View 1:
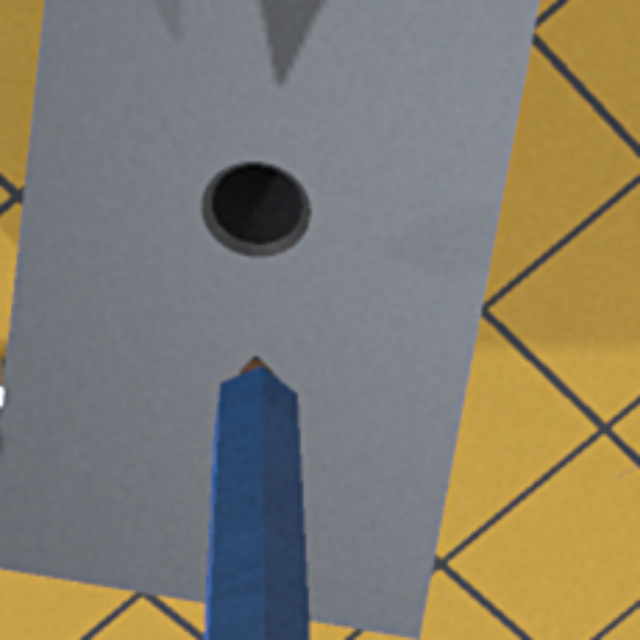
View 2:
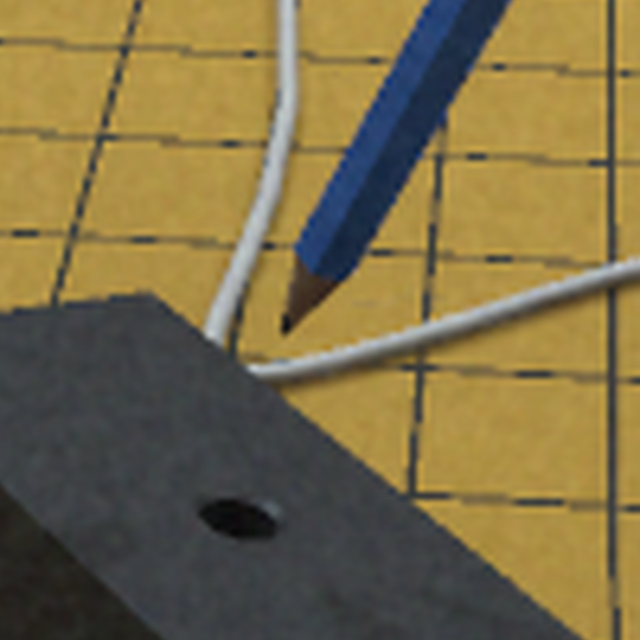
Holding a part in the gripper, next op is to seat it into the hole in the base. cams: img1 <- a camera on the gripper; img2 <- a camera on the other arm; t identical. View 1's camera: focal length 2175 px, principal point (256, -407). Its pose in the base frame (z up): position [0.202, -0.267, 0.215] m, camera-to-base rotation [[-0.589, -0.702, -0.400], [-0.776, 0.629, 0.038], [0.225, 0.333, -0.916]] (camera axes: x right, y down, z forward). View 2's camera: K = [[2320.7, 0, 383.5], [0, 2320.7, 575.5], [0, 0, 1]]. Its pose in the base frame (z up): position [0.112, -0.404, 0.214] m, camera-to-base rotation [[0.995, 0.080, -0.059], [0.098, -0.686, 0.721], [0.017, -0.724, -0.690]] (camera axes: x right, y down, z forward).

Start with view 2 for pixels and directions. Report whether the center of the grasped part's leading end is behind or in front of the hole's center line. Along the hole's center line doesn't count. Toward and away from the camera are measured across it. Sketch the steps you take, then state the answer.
View 2: leading end at (282, 333), hole at (240, 514)
View 1: leading end at (256, 360), hole at (255, 209)
Let g be the gap along the axis, d the offset away from view 2's camera, and s the offset to the right in view 2
s ≈ -0.6 mm
In view 2 it looks 18.6 mm out along the axis: 0.86 g + 0.5 d = 18.6
In view 1 it looks 1.9 mm across the axis (right is positive): -0.72 d - 0.7 s = 1.9
Solving: g = 22.8 mm, d = -2.1 mm
Answer: in front
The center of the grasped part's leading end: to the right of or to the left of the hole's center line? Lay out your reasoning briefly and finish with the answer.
Leading end at (282, 333), hole at (240, 514)
Gap along the axis ≈ 22.6 mm
Pushed straight in, it lands at (232, 522)
Its miss has a component of 6.0 px to the left
Scale that way ≈ 9.51 px/mm
Offset = 6.0 / 9.51 = 0.6 mm
Answer: left
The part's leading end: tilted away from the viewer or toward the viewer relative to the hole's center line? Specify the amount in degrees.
away, 15 degrees
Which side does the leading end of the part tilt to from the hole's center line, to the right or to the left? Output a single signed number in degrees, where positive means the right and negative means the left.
-11
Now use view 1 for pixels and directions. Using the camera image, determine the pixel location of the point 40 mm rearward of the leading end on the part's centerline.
(256, 580)
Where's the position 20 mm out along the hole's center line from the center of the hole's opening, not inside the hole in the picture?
(235, 346)
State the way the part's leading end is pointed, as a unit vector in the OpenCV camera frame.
[0.00, 0.00, 1.00]
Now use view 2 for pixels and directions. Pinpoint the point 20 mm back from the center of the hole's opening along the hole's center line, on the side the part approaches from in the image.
(284, 350)
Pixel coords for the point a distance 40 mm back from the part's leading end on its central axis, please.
(455, 27)
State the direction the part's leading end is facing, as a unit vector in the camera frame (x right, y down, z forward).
[-0.41, 0.60, 0.68]
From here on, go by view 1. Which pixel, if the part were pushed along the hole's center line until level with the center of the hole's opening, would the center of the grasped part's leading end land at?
(277, 204)
